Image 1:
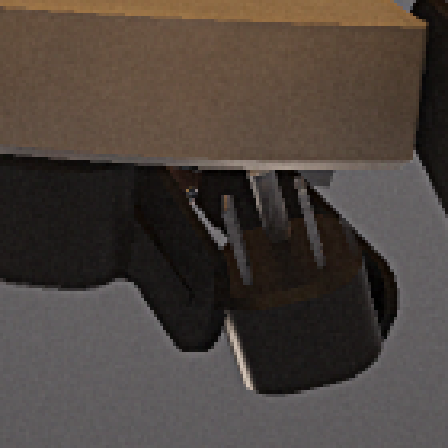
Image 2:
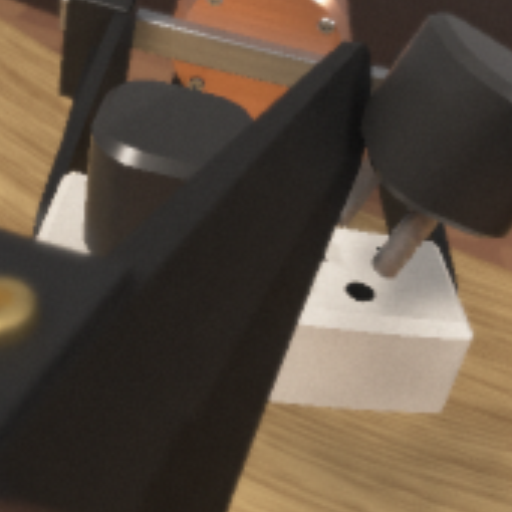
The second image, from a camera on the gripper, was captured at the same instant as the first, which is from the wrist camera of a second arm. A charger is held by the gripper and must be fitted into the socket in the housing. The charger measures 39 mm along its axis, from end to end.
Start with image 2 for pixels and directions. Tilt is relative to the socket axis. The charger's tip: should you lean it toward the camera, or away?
away
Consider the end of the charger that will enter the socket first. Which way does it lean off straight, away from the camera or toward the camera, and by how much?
Toward the camera, 5°
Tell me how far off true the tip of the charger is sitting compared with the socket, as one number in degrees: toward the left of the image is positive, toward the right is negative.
18°
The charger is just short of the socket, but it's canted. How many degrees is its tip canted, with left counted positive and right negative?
+18°
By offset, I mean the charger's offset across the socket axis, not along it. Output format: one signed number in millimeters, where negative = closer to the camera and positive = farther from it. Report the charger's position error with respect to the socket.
-6
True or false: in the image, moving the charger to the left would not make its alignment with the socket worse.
True
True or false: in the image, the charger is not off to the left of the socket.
True
